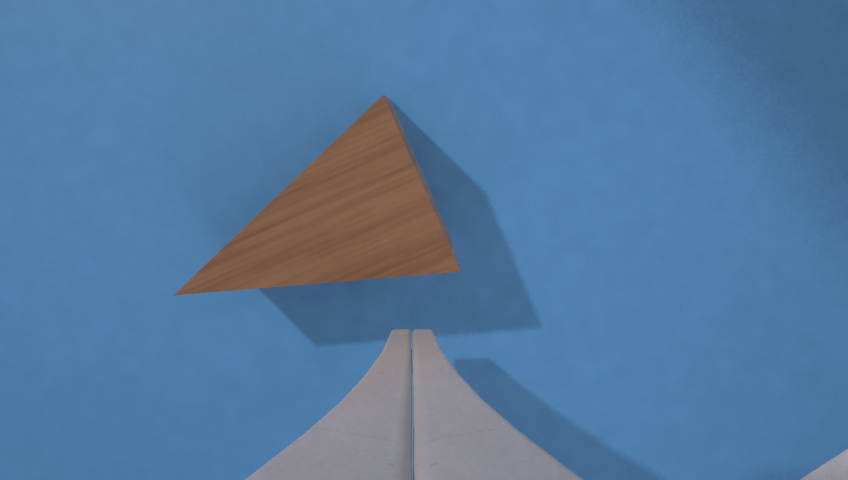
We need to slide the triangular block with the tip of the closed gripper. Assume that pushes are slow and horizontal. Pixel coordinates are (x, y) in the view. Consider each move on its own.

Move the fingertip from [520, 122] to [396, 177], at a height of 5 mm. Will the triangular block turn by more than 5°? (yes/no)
no

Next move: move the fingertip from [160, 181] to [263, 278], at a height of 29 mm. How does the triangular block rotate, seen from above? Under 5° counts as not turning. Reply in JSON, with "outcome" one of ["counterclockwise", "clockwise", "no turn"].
{"outcome": "counterclockwise"}

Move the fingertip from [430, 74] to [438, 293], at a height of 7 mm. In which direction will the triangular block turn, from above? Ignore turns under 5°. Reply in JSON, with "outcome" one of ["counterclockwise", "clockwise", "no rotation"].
{"outcome": "clockwise"}

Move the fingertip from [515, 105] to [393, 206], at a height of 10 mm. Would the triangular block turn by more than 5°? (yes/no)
yes

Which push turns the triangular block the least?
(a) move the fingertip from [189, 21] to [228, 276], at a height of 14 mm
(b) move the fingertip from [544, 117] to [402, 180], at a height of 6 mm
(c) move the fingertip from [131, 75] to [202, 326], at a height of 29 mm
(b)
